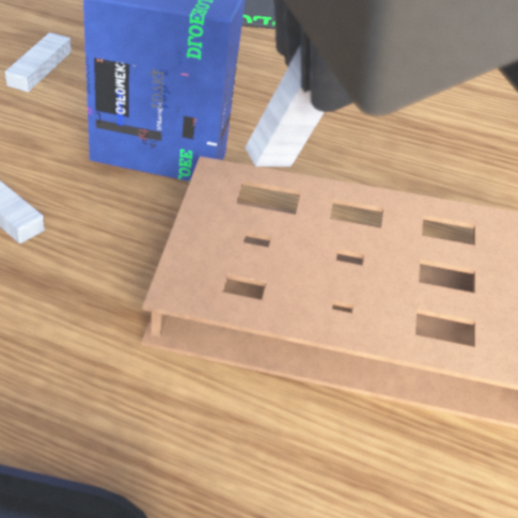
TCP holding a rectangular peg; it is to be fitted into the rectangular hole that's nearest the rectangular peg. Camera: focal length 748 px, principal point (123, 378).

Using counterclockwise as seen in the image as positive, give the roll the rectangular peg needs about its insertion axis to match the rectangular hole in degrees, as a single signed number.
-36.4

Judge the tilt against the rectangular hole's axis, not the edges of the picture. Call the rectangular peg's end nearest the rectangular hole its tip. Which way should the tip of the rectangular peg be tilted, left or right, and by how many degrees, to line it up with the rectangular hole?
Right, 17.3 degrees
